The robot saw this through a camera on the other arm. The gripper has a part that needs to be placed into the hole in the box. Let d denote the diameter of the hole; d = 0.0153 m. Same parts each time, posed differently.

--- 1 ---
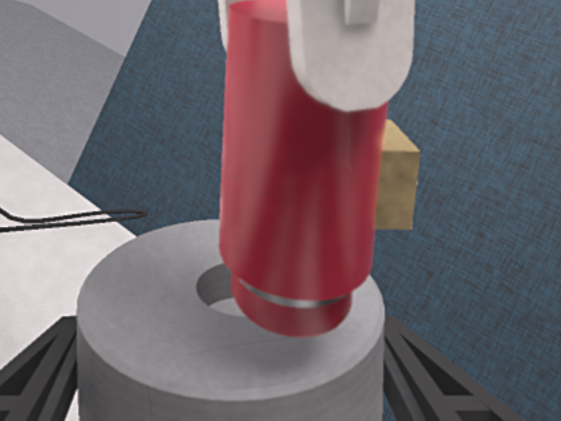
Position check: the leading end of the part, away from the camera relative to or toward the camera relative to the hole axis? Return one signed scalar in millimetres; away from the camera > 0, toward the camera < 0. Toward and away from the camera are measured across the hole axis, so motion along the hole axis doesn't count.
-14.7

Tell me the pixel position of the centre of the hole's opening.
(245, 286)

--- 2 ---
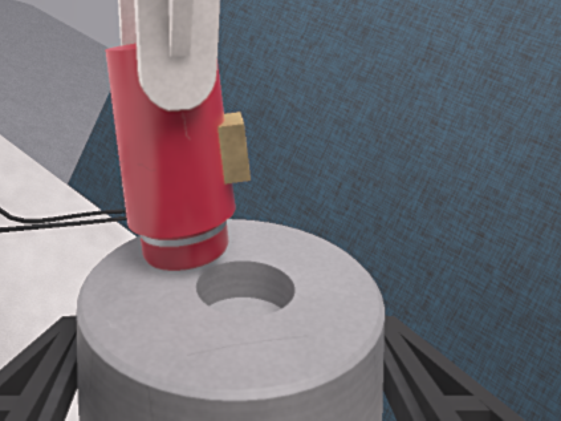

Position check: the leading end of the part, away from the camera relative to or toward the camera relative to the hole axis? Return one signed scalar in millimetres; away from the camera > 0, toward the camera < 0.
9.5

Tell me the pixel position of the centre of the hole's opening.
(245, 286)

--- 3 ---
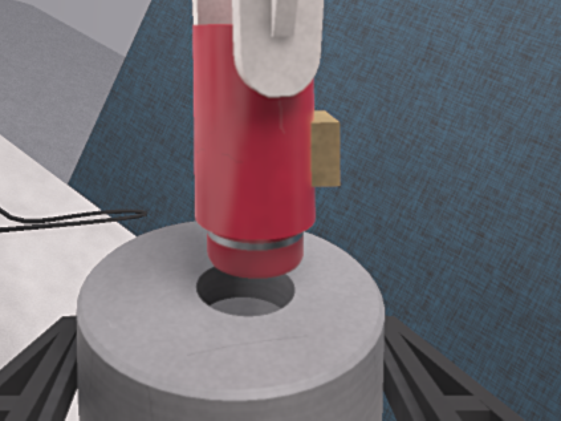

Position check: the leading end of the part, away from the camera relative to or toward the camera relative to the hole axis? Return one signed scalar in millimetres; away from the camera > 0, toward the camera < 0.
0.7

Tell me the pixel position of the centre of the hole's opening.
(245, 286)

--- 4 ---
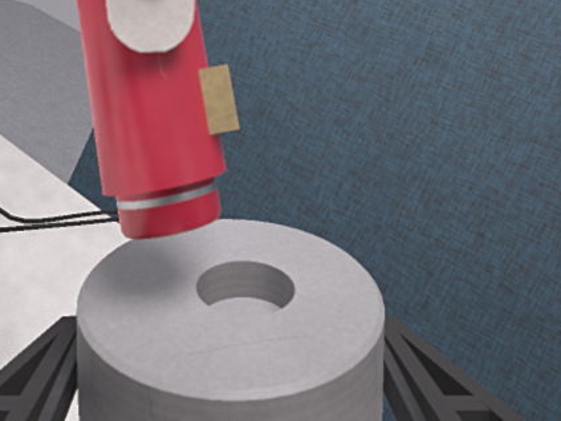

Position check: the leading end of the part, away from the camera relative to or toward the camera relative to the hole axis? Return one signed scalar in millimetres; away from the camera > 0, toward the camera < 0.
-2.8

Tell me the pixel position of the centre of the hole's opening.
(245, 286)

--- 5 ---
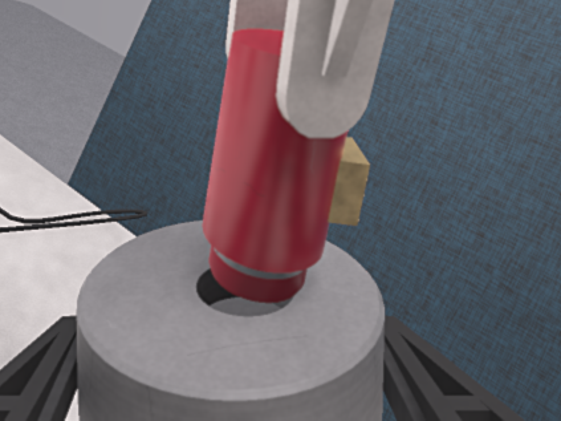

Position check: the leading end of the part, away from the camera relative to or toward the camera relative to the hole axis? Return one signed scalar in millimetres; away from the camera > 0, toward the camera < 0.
-0.2

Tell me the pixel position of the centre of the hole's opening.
(245, 286)

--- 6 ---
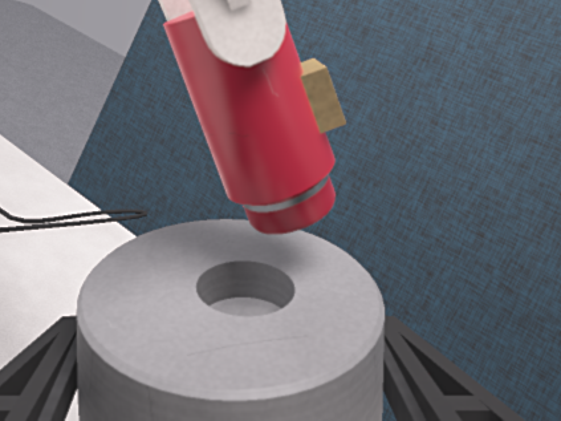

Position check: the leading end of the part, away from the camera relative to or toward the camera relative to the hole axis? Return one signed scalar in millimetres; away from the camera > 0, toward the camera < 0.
6.7

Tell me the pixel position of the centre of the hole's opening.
(245, 286)

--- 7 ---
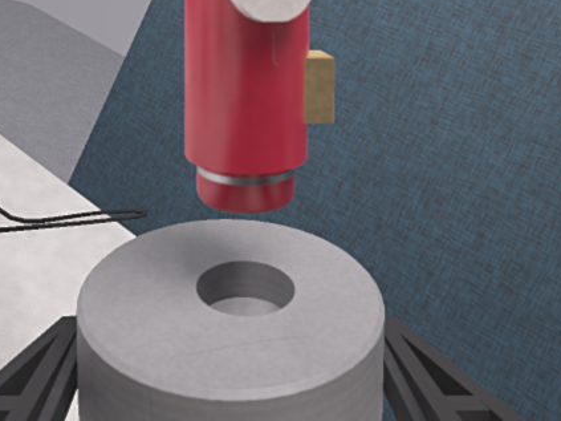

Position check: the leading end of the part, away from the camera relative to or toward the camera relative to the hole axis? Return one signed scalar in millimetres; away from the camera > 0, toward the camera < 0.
0.0

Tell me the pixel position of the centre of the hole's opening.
(245, 286)
